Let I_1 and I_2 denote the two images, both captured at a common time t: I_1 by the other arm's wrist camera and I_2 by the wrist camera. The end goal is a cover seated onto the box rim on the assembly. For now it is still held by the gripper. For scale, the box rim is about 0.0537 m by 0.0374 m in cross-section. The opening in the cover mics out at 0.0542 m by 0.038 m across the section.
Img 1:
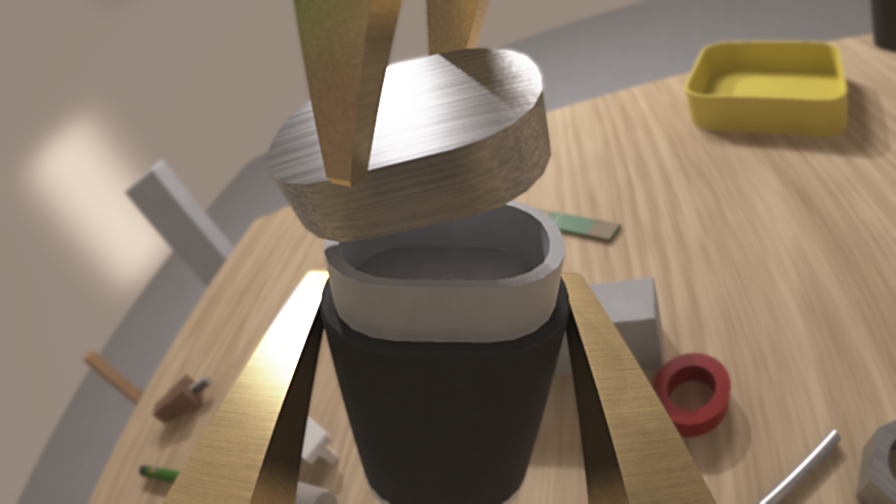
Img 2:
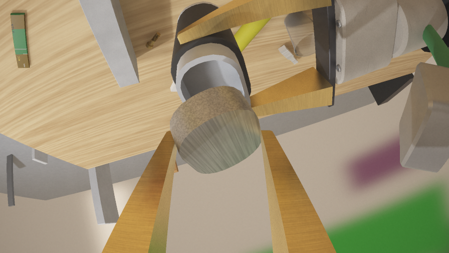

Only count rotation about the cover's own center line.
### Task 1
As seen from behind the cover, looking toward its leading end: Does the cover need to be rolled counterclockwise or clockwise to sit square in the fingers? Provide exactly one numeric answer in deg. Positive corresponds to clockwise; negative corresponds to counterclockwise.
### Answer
+15

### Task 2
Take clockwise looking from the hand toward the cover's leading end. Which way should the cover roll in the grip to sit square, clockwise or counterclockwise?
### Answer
clockwise
